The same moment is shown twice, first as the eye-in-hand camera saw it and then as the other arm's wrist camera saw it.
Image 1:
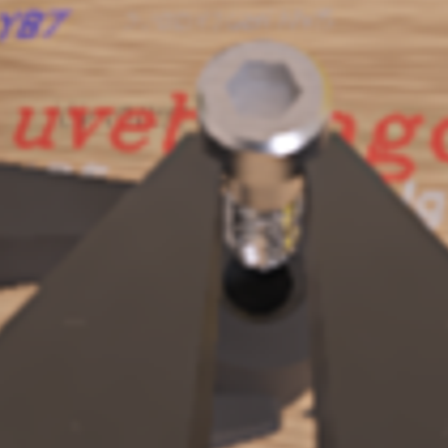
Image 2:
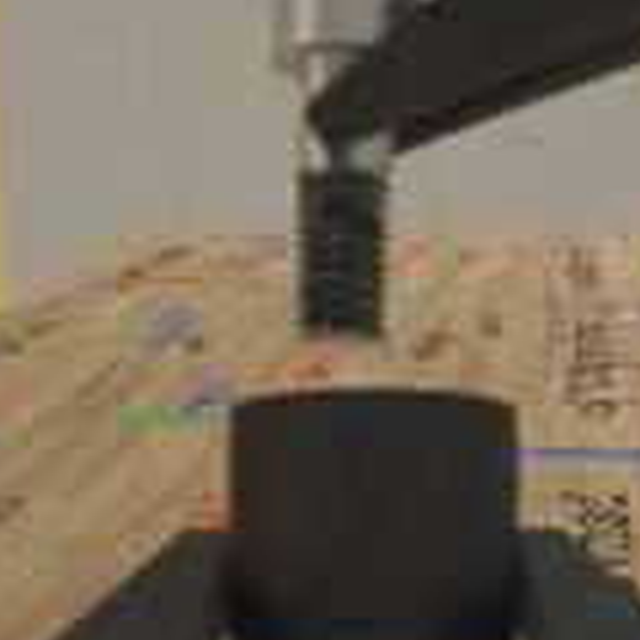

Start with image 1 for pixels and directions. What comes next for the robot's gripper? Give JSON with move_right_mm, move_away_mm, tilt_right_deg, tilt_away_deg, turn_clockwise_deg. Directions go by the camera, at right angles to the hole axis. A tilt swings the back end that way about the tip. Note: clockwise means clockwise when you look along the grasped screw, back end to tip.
{"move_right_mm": 0.9, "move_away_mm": -3.1, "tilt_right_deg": 6, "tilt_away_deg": 2, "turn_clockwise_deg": 0}
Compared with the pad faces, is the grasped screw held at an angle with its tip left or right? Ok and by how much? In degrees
0.0°
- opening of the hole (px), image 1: (259,276)
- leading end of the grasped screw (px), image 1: (263,236)
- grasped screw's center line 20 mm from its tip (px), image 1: (263,166)
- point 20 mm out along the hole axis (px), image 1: (276,214)
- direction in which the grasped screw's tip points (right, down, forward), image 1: [0.01, 0.49, 0.87]
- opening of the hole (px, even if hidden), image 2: (373,413)
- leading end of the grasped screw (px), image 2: (341,344)
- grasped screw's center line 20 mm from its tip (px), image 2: (344,148)
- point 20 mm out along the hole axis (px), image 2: (373,219)
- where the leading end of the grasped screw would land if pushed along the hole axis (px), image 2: (340,412)
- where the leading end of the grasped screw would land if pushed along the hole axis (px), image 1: (257,256)
